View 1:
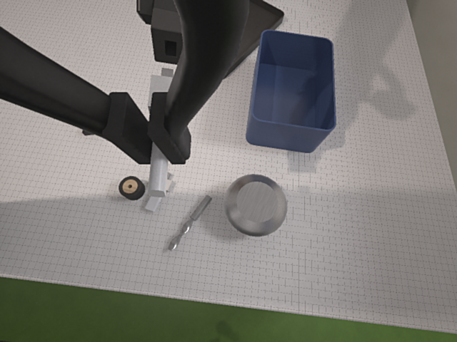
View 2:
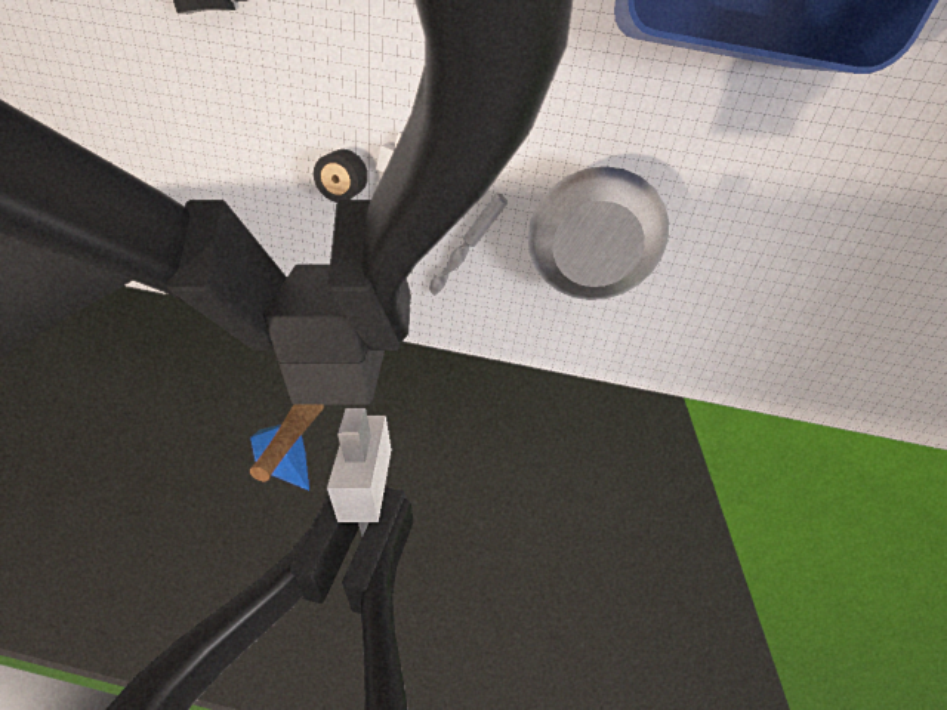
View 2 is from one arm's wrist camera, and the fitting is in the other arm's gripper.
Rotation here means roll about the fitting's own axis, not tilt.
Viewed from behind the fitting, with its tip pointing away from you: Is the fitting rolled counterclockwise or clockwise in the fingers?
Clockwise
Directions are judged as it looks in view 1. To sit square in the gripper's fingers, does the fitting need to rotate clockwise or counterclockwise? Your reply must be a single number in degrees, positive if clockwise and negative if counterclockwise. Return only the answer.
-13
